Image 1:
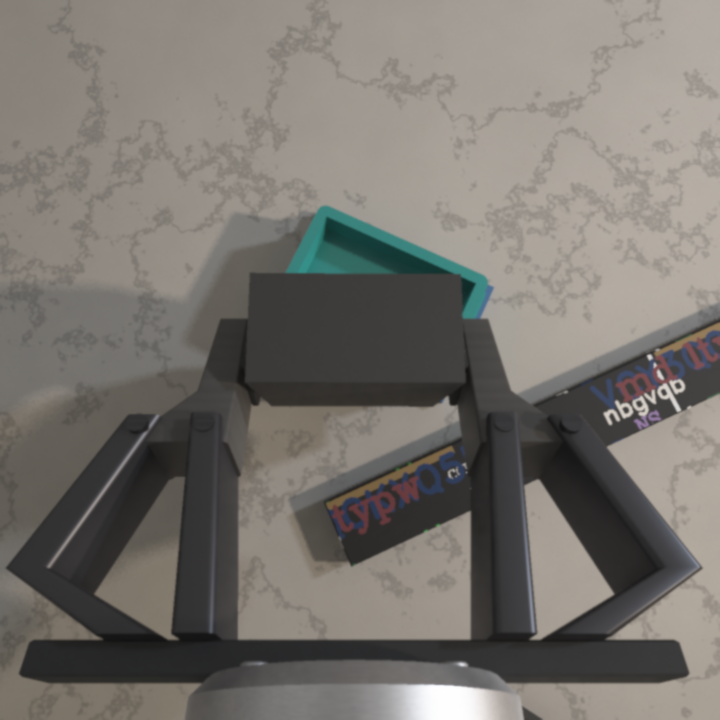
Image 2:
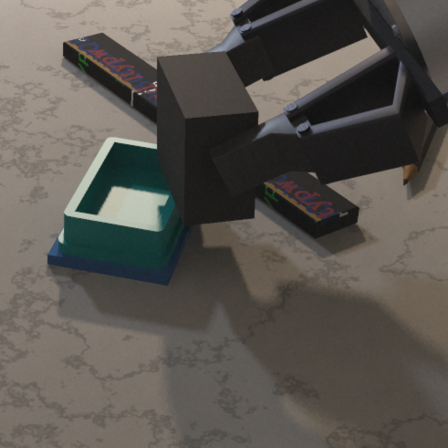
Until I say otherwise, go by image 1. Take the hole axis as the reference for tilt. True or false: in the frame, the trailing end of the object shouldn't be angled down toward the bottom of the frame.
False

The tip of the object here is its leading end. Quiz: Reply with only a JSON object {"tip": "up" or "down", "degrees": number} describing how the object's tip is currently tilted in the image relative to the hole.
{"tip": "down", "degrees": 2.7}

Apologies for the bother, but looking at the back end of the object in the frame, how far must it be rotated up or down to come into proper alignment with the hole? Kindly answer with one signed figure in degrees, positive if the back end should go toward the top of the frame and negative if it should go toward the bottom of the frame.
-2.7°

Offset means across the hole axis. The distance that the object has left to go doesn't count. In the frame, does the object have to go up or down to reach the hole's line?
It has to go up in the frame.

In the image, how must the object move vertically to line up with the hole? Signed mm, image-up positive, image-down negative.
+26.2 mm

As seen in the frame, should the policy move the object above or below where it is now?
Above

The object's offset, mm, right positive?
-9.7 mm

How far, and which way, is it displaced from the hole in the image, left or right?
9.7 mm left

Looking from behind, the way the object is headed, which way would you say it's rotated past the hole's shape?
Counterclockwise.

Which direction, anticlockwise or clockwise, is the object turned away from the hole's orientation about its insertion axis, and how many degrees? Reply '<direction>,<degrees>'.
anticlockwise,25.3

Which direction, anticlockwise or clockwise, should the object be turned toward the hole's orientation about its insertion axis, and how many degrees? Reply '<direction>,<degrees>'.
clockwise,25.3
